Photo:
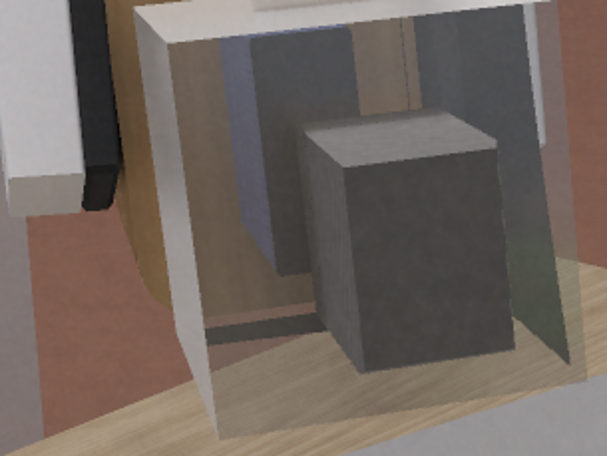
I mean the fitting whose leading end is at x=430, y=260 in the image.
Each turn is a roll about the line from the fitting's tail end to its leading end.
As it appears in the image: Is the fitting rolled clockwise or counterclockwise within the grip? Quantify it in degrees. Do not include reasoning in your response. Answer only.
counterclockwise, 4°
